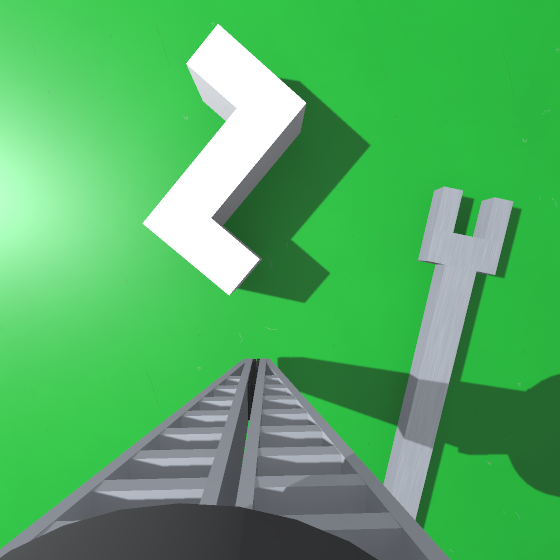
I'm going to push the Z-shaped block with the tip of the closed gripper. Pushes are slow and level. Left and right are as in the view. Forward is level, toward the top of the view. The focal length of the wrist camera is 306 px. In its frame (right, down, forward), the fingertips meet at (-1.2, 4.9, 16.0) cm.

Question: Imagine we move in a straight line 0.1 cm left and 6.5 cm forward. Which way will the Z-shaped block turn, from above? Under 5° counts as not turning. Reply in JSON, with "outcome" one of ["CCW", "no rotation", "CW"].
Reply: {"outcome": "no rotation"}
